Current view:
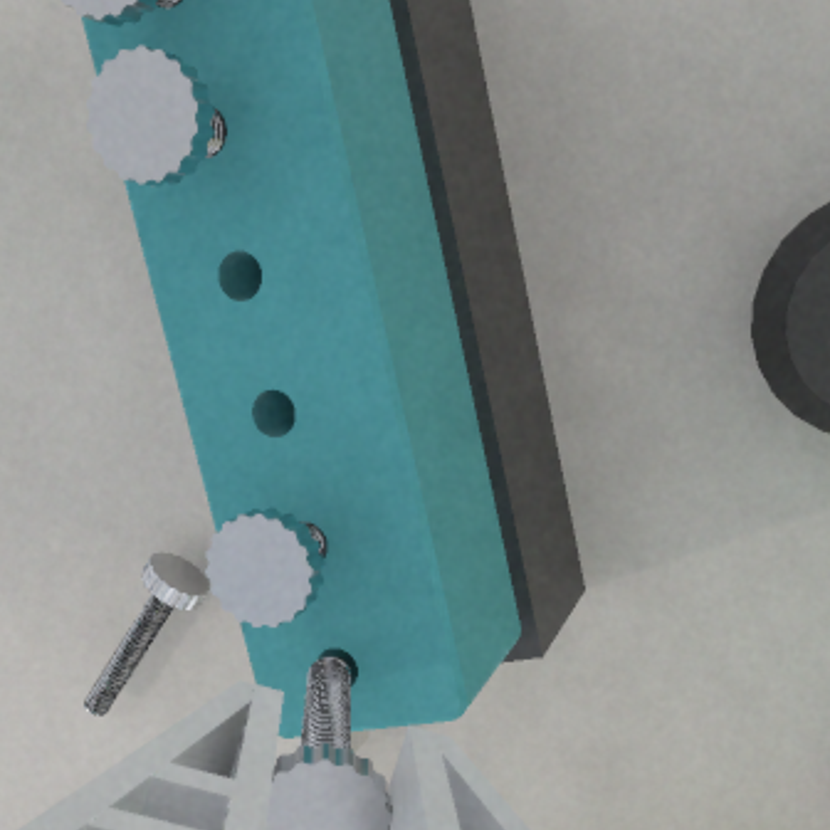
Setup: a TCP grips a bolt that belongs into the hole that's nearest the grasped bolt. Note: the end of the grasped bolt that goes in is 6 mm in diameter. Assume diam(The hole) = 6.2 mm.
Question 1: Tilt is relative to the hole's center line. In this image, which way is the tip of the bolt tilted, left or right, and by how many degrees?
Left, 20 degrees
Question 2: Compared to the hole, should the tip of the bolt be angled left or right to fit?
Right.
